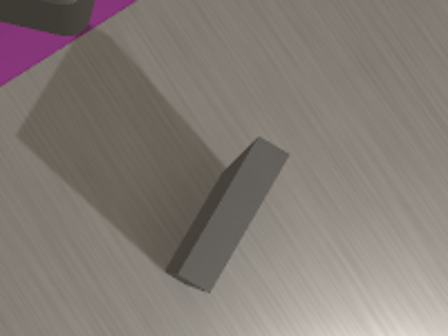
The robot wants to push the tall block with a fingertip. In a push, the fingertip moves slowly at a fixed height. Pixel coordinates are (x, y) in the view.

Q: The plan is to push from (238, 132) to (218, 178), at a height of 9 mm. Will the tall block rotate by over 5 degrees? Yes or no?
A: No
